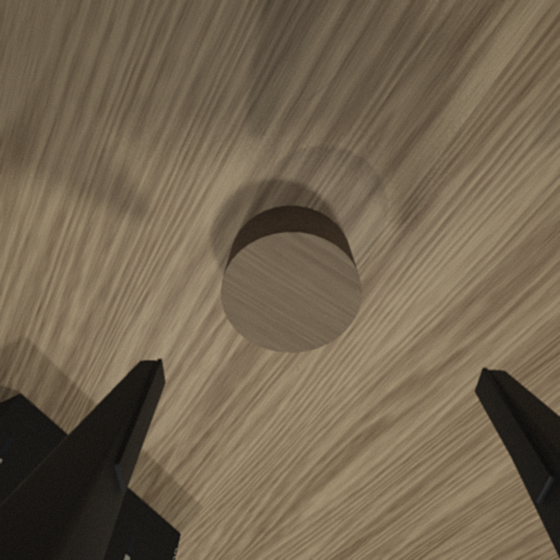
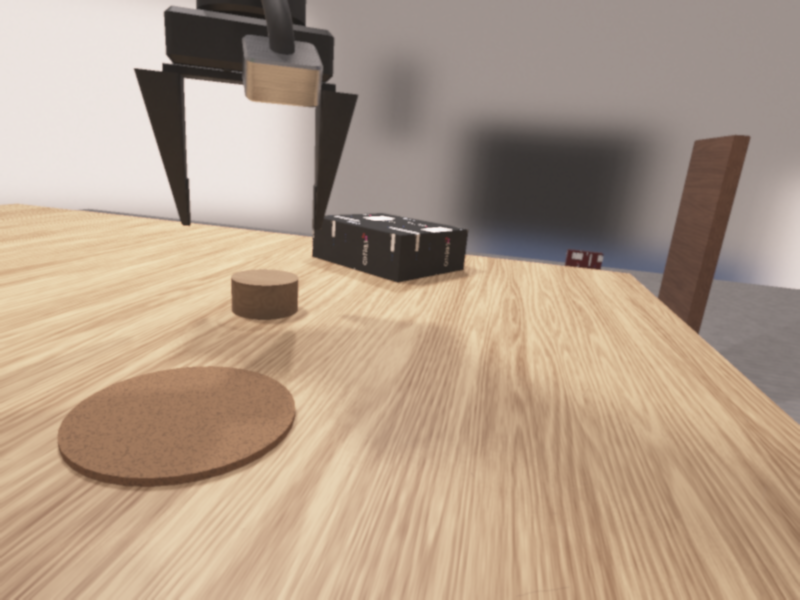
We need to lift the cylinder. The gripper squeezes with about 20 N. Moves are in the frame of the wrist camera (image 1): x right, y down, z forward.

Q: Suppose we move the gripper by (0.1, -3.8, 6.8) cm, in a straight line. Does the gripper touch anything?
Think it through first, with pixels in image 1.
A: Path of the gripper's tip: (321, 374) to (308, 256)
Height above the table: 6.7 cm to -1.1 cm
After 6.8 cm, a finger hits the table at (414, 278).
Answer: Yes.

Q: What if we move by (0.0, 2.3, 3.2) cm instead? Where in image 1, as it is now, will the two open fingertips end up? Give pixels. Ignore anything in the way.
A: (188, 412) and (435, 419)

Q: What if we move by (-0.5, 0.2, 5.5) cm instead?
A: (189, 346) and (403, 352)

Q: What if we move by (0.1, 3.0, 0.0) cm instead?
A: (167, 473) and (481, 482)

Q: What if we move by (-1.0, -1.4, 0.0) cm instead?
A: (130, 322) and (444, 331)

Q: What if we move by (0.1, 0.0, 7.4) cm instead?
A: (210, 335) and (403, 341)

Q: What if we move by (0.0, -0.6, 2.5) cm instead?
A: (184, 338) and (443, 345)
